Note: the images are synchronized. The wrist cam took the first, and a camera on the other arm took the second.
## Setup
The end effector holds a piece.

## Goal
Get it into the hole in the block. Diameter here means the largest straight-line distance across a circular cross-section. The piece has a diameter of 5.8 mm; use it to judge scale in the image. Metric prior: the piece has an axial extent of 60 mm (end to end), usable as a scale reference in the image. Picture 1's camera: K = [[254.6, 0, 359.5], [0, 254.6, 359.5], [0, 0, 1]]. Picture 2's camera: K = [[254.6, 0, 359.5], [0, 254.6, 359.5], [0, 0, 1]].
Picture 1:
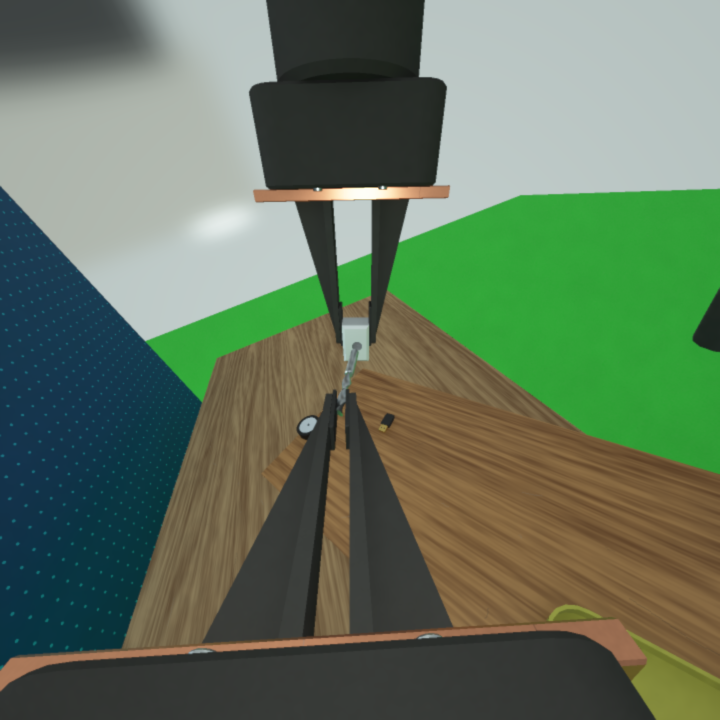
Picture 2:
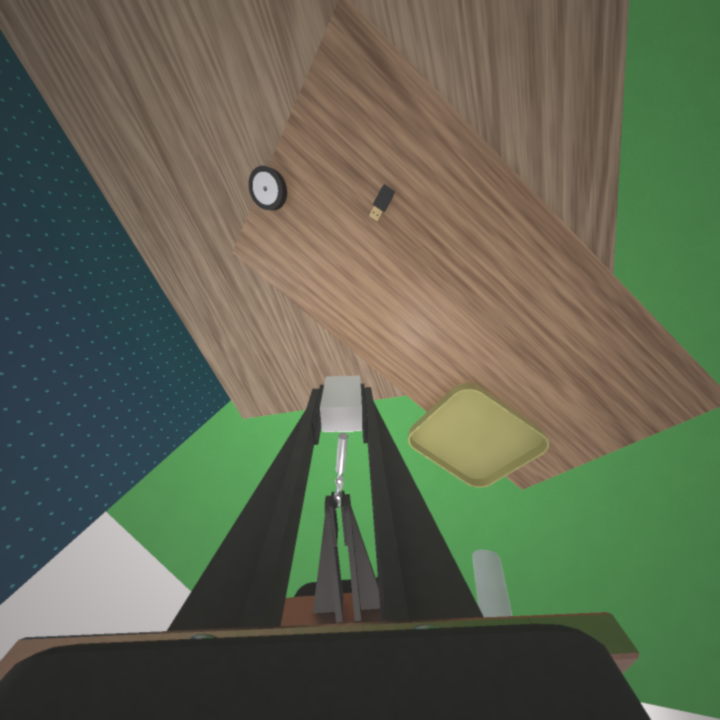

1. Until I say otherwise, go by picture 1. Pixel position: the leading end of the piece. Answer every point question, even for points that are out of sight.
[354, 352]

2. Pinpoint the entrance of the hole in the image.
[357, 346]

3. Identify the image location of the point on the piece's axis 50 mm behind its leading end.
[342, 399]

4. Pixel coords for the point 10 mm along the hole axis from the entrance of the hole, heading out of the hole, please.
[356, 353]

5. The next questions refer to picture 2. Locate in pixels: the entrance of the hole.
[344, 413]

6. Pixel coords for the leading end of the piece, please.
[343, 435]

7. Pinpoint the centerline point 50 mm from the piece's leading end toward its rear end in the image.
[337, 495]

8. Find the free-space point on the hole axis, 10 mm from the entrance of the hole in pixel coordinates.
[345, 427]

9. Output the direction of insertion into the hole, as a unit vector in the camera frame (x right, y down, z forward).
[-0.01, -0.91, -0.42]

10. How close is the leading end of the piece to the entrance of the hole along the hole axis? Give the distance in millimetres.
12.8 mm

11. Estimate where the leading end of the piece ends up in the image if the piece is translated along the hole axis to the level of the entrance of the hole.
[342, 417]

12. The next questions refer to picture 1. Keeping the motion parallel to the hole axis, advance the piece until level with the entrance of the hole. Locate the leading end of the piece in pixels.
[355, 343]

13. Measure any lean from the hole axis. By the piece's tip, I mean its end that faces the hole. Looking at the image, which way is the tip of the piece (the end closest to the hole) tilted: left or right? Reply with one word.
right

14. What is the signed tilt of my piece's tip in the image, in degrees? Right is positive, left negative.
6°

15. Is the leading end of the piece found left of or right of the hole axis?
Left
